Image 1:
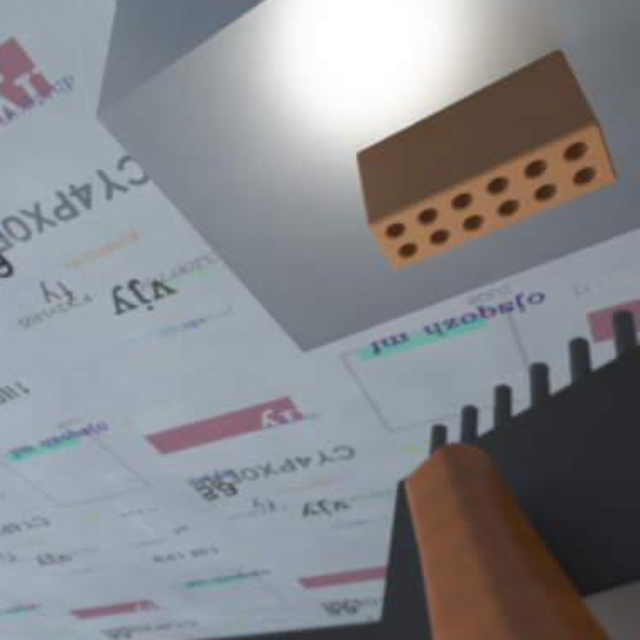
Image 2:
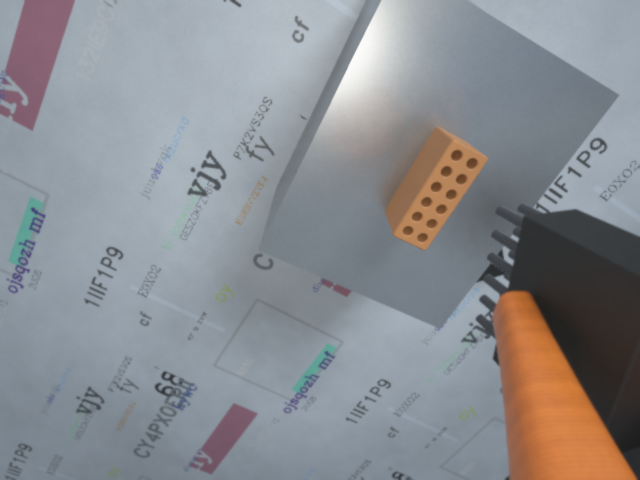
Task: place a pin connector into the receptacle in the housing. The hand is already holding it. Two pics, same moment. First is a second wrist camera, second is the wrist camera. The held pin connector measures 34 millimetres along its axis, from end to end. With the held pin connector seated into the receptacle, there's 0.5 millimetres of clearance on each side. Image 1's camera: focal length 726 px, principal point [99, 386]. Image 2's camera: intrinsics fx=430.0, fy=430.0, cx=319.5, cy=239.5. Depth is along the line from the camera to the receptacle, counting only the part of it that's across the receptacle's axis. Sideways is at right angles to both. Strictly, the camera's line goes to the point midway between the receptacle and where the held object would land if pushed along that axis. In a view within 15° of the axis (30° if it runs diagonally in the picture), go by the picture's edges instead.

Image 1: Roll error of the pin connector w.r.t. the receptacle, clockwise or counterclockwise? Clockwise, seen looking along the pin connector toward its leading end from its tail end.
Counterclockwise

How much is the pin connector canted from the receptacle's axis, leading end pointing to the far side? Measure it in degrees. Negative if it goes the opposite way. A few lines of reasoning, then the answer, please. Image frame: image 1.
If it were straight, the pin connector would be seen about 56° from end-on
It's seen about 43° from end-on
Its tail end leans 56 - 43 = 13° to the near side, so its leading end points to the far side
So: 13

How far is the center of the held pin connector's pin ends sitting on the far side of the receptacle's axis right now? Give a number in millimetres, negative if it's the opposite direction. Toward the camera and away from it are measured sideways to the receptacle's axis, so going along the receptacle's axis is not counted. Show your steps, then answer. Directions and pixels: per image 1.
Image 1: leading end at [537, 390], receptacle at [486, 205]
Image 2: leading end at [499, 265], receptacle at [438, 198]
Let g be the gap along the axis, d the offset away from image 1's camera, and s the offset to the right in image 1
s ≈ -0.8 mm
In image 1 it looks 22.7 mm out along the axis: 0.69 g + 0.73 d = 22.7
In image 2 it looks 18.7 mm out along the axis: 0.43 g - 0.86 d + 0.29 s = 18.7
Solving: g = 36.7 mm, d = -3.6 mm
So: -3.6

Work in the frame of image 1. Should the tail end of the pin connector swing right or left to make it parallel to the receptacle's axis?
Right

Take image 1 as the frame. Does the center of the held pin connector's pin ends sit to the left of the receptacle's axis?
Yes

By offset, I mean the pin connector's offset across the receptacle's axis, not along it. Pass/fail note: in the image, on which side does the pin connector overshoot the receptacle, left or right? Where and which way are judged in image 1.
Left
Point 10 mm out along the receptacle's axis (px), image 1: [501, 251]
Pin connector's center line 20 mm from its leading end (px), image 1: [542, 526]
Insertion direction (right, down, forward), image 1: [0.10, -0.80, 0.59]
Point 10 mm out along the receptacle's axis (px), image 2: [448, 211]
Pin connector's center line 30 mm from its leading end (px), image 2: [628, 358]
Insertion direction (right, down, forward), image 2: [0.00, -0.43, 0.90]
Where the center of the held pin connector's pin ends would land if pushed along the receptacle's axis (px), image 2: [450, 203]
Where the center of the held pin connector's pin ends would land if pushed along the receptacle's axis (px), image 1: [474, 190]
